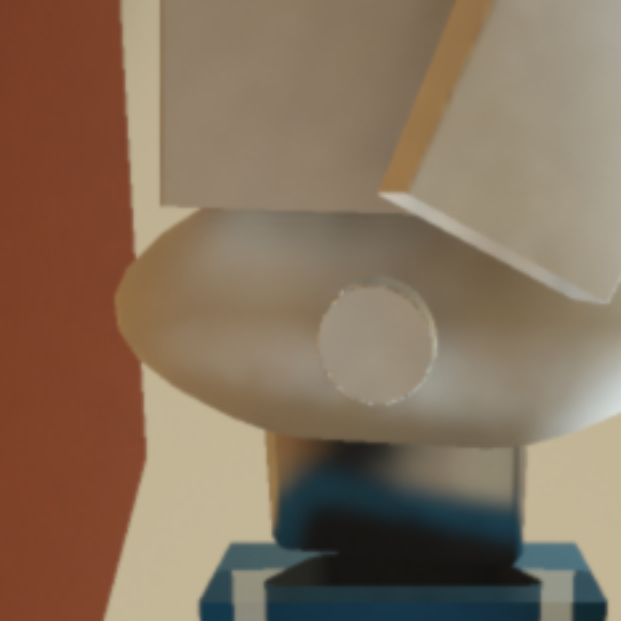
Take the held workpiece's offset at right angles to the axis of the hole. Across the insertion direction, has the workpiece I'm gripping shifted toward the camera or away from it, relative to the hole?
It has shifted away from the camera.

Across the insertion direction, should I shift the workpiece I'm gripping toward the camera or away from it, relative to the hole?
I should shift it toward the camera.

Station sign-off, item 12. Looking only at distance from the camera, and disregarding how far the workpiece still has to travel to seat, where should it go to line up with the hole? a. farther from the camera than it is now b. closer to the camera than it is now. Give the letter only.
b

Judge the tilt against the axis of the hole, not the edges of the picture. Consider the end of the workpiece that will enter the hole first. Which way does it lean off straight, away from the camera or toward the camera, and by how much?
Away from the camera, 12°

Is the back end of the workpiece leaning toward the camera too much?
Yes

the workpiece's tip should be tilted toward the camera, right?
yes

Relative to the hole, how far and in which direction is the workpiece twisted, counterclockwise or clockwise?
It's twisted 11° clockwise.

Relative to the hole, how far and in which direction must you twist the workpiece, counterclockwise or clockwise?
Twist it 11° counterclockwise.

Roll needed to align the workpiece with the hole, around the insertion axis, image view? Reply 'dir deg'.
ccw 11
